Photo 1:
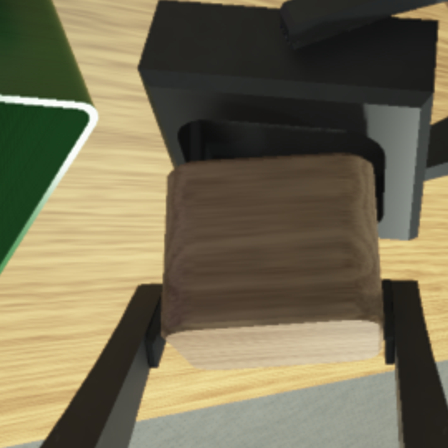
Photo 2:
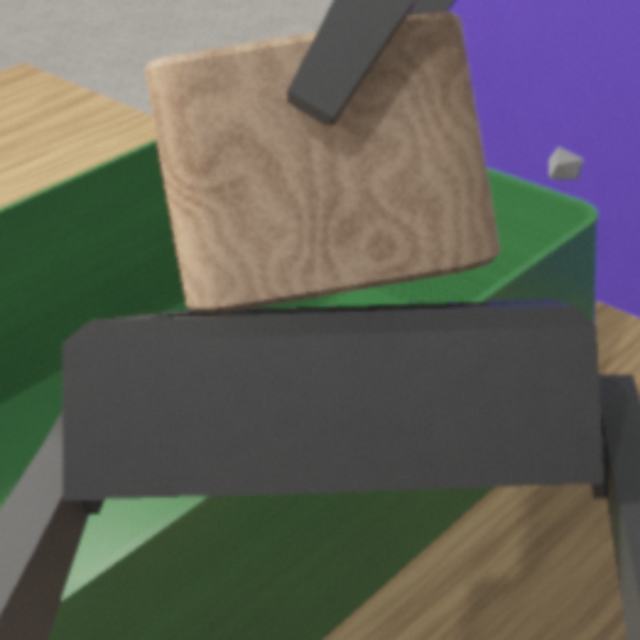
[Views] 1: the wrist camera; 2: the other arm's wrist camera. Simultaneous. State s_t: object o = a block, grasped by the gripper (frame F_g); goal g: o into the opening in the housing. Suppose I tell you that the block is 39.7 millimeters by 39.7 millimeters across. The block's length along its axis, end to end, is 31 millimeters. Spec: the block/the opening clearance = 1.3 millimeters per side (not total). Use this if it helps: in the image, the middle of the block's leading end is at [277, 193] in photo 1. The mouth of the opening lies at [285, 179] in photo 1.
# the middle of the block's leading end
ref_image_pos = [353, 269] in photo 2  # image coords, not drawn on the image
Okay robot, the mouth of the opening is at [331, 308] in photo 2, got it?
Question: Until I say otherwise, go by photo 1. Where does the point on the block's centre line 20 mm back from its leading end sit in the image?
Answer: [278, 288]

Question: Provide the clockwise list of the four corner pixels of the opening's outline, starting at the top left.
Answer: [169, 115], [386, 133], [383, 232], [203, 216]

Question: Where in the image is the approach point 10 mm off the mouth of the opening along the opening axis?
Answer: [278, 221]

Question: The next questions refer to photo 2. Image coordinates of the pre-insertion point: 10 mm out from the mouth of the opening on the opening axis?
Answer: [330, 234]

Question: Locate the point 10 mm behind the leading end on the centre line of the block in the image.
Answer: [341, 197]

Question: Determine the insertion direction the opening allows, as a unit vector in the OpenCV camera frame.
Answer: [0.03, 0.99, -0.10]

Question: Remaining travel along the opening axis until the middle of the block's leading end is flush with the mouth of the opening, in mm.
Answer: 5 mm

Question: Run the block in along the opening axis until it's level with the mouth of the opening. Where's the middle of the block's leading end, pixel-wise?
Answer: [354, 307]

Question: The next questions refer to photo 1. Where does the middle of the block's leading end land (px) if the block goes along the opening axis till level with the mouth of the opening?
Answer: [280, 172]

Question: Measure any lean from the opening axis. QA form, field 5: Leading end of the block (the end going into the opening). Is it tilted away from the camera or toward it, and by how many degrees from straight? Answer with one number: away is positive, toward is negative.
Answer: -6°

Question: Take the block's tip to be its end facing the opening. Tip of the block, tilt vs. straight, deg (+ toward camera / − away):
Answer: 6°

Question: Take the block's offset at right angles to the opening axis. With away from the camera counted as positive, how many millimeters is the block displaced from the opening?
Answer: -3 mm

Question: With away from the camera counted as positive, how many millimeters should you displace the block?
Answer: 3 mm

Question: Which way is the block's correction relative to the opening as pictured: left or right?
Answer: Right

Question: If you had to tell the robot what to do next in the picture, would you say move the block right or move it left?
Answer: I'd say move it right.

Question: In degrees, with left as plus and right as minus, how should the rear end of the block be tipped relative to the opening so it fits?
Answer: +10°

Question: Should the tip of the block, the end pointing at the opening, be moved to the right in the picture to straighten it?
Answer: Yes

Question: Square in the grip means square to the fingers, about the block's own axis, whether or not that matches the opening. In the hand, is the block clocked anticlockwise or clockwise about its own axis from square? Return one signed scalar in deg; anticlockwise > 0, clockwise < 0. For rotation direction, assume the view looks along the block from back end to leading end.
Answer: 0

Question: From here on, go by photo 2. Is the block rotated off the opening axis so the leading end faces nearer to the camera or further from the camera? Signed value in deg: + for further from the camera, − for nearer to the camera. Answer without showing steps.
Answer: 8

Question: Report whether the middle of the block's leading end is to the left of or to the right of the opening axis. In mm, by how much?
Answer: 3 mm right

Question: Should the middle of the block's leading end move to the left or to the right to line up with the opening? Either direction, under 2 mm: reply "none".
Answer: left

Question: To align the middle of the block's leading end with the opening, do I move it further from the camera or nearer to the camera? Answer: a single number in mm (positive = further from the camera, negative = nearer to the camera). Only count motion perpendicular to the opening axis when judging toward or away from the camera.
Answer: -1

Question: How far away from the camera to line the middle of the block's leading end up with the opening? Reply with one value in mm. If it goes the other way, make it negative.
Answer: -1
